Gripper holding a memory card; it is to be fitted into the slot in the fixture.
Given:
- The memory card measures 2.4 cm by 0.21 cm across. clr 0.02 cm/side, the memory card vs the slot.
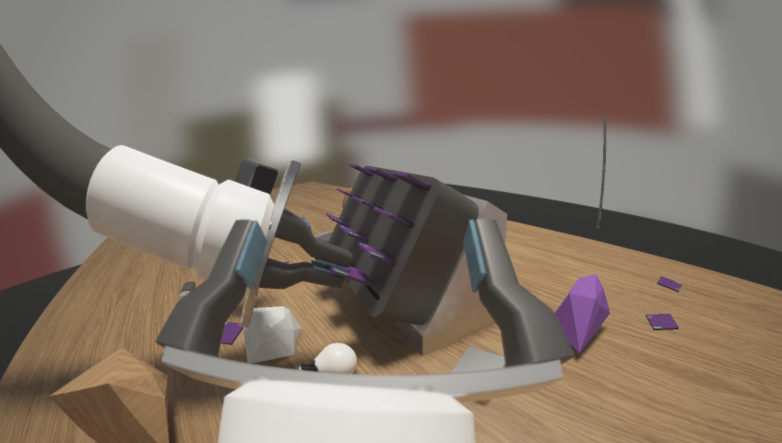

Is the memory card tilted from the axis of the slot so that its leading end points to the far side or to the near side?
Far side

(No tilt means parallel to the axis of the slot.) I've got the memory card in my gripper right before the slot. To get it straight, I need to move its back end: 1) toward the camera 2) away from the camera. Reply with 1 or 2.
2

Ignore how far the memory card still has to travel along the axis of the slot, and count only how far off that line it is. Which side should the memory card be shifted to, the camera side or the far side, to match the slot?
The camera side, 4 mm.

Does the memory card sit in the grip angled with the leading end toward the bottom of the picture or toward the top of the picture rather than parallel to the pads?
Down
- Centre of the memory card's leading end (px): (368, 278)
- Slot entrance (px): (371, 291)
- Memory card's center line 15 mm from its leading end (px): (350, 272)
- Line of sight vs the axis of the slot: 60 degrees
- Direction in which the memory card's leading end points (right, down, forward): [0.76, 0.38, 0.53]
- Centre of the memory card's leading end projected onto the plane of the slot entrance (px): (372, 279)
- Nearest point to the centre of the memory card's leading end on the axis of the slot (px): (367, 290)
